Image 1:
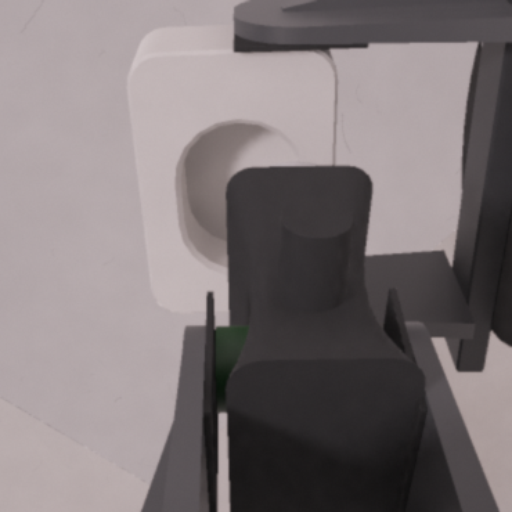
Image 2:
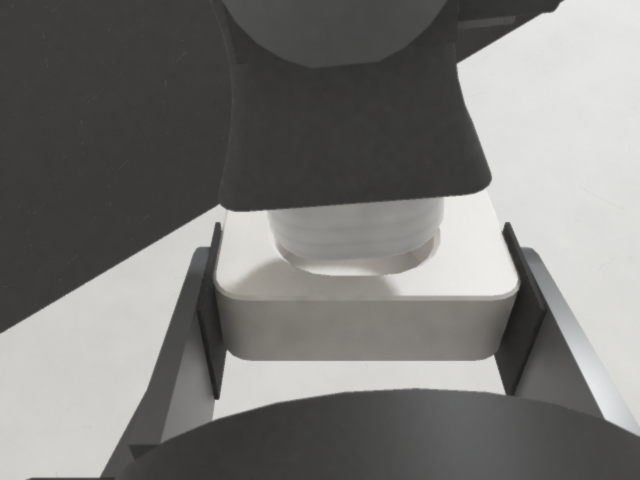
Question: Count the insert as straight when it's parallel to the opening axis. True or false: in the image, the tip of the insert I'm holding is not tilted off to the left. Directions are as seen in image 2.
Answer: True
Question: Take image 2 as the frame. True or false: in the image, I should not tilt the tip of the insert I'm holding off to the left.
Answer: False
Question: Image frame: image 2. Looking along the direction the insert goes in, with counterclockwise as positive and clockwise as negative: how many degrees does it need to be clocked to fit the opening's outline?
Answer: 1.6°
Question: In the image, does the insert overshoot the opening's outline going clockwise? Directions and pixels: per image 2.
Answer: Yes.
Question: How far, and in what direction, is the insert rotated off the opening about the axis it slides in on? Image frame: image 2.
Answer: 1.6 degrees clockwise
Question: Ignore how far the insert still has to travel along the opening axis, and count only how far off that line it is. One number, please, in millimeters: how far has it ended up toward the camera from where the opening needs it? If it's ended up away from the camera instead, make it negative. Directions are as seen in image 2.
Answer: +8.3 mm
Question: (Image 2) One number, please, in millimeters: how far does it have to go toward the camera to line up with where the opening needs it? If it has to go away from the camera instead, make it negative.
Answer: -8.3 mm
